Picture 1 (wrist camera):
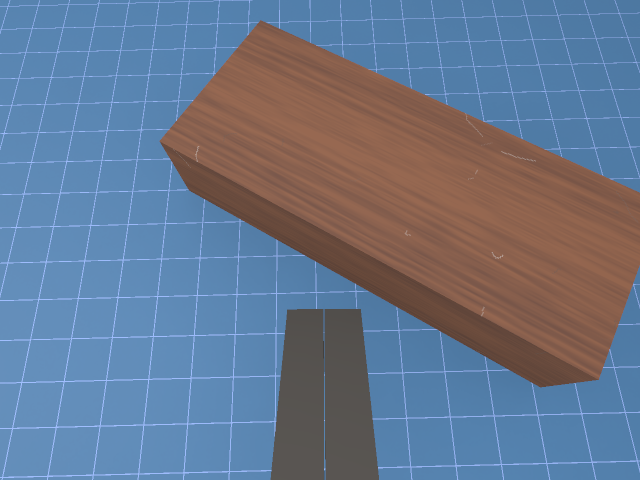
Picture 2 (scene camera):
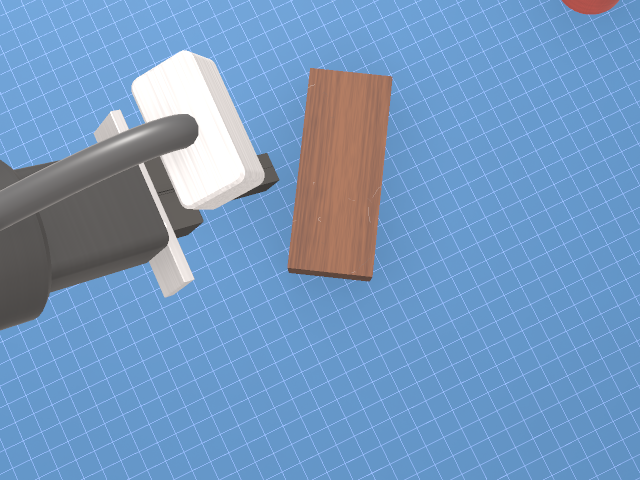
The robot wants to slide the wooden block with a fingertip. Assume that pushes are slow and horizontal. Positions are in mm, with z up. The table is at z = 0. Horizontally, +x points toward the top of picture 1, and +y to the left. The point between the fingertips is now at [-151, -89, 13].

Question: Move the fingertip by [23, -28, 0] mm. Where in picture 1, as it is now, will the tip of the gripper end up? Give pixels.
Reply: [436, 240]

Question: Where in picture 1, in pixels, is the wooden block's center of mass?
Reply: [394, 195]

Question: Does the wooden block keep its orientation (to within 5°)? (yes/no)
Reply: no
